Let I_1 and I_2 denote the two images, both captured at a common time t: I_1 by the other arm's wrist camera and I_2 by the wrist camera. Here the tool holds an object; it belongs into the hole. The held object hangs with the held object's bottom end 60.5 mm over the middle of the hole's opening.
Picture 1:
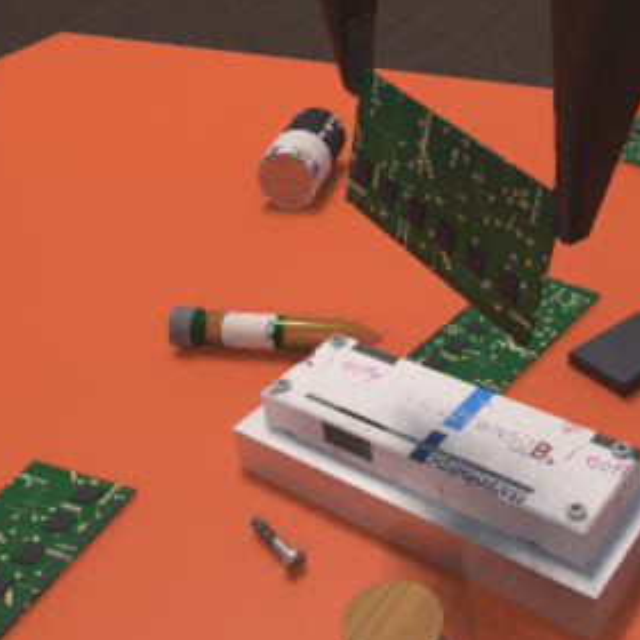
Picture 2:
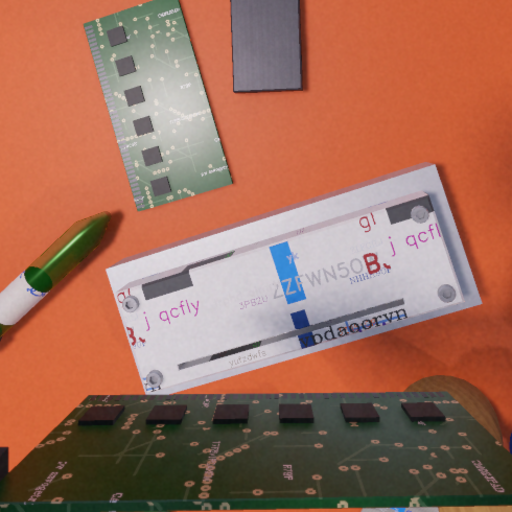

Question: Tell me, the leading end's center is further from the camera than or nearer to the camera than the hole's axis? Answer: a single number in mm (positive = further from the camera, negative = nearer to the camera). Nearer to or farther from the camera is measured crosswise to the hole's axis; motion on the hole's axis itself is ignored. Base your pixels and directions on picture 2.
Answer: -10.3
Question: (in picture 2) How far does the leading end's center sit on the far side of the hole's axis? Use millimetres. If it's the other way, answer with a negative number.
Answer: -10.3
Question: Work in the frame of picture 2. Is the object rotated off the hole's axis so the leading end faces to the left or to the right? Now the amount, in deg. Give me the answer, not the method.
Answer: 5 deg left
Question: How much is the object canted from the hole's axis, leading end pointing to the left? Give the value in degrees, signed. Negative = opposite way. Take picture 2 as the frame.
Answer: +5
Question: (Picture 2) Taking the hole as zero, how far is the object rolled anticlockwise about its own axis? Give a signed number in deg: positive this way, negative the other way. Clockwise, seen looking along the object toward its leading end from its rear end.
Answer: -18
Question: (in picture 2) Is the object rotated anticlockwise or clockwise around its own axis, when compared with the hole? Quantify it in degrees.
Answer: 18 deg clockwise
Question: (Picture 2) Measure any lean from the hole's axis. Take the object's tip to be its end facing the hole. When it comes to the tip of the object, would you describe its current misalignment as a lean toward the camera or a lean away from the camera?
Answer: Away
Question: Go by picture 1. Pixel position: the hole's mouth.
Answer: (412, 439)
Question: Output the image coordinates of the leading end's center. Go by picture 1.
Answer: (428, 267)
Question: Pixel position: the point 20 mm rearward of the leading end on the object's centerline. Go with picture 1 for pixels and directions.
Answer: (439, 207)
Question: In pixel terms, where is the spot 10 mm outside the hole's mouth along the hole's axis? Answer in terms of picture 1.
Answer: (410, 415)
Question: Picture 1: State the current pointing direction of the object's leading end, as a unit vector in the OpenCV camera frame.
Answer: [-0.18, 0.86, 0.48]
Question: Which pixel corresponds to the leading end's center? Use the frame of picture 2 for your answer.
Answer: (269, 396)
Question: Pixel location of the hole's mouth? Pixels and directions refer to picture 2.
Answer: (288, 335)
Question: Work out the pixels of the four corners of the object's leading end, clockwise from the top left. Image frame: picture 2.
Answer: (97, 394), (438, 391), (438, 398), (97, 401)
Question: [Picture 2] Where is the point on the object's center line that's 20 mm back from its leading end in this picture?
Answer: (269, 432)
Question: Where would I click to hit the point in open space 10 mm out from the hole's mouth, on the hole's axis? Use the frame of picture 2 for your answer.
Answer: (286, 347)
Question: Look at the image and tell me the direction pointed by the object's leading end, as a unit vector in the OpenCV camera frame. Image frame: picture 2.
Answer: [-0.02, 0.17, 0.99]
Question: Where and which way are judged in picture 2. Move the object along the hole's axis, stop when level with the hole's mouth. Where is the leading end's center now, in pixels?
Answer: (289, 307)
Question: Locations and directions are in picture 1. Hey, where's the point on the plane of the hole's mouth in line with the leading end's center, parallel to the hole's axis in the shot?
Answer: (438, 425)
